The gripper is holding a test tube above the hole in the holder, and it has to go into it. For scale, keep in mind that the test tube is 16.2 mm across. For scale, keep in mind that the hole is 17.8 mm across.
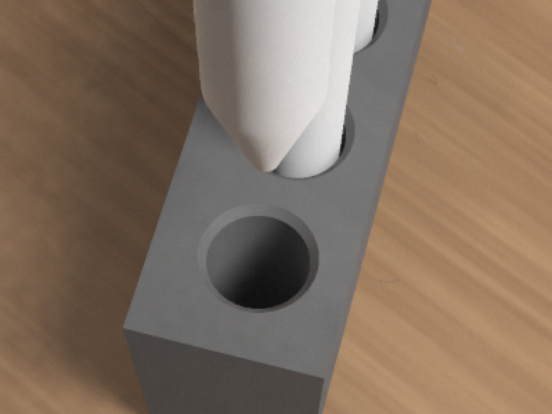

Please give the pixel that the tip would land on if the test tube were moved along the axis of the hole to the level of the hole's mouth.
(263, 256)
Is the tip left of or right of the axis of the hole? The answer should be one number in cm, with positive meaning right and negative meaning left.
0.09
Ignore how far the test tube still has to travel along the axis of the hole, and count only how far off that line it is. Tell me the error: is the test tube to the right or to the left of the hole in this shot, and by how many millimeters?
To the right, 0.9 millimeters
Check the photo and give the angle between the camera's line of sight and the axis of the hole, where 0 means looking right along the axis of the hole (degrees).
31 degrees
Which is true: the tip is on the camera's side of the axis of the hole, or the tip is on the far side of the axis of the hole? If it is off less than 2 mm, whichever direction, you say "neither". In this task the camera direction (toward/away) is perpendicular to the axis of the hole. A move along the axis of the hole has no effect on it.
neither
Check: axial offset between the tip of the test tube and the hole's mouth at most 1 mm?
no
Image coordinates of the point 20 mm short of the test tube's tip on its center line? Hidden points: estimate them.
(264, 47)
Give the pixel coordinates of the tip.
(265, 159)
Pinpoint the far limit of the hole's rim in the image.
(258, 210)
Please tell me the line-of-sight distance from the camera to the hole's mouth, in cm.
16.0 cm
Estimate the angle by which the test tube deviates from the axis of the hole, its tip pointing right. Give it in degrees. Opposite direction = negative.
1
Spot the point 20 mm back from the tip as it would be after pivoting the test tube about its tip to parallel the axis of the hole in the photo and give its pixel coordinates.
(266, 53)
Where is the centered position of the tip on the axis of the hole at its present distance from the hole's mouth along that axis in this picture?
(258, 160)
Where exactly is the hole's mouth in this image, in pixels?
(258, 257)
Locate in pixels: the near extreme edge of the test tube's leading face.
(264, 171)
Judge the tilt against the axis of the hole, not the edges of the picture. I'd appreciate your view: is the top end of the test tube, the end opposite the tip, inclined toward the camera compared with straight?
No
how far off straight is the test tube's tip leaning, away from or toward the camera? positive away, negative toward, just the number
-3°
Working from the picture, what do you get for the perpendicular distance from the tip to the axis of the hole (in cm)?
0.09 cm
